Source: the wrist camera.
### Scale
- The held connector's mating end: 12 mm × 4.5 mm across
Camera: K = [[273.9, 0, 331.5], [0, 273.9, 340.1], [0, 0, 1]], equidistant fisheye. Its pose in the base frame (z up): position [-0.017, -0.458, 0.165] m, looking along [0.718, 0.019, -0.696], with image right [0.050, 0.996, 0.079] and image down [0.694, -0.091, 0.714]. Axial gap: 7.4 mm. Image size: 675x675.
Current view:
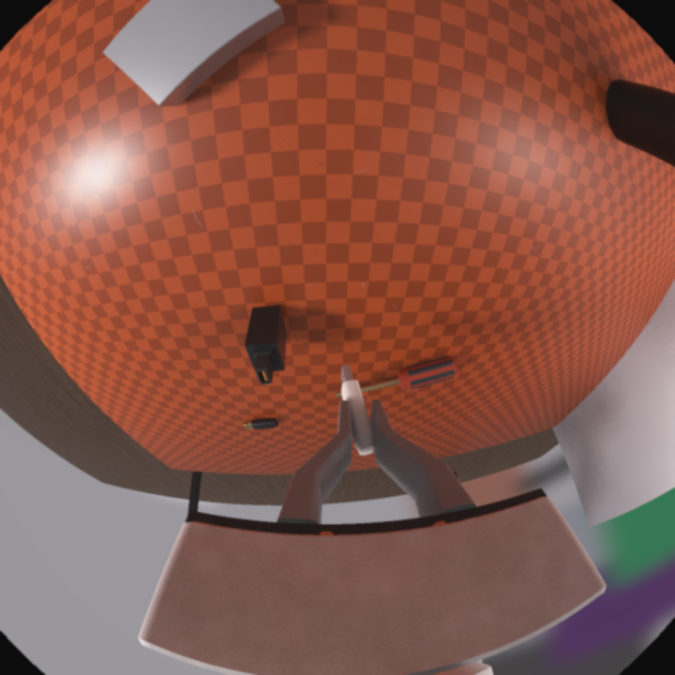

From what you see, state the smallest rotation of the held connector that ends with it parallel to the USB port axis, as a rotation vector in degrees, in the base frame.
[6, -1, 0]
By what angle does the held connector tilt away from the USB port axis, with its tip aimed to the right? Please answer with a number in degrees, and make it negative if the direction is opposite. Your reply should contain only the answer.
-6.5
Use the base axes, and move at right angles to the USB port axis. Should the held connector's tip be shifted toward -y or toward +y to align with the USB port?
-y
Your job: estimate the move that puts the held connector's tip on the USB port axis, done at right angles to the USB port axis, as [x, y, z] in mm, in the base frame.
[8.9, -53.0, 0.0]
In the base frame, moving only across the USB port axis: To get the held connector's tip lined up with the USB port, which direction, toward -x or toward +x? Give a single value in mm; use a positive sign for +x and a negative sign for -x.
8.9
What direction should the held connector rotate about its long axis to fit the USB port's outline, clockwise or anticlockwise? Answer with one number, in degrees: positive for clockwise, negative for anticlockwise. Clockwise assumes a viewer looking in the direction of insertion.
-2.6
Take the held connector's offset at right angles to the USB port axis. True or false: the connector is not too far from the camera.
True
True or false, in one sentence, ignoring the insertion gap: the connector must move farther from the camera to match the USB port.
True, it must move farther from the camera.
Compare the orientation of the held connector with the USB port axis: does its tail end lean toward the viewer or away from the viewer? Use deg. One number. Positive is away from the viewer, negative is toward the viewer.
0.5
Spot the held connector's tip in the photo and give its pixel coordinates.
(345, 371)
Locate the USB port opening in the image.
(263, 377)
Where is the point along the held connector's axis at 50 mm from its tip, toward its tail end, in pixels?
(366, 447)
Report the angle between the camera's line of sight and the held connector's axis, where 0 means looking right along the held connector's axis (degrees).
54.6°
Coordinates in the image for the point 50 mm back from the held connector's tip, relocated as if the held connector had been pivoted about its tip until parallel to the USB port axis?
(355, 448)
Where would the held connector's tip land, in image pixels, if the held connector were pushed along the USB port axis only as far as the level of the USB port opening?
(343, 361)
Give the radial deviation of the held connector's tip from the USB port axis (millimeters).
53.8 mm
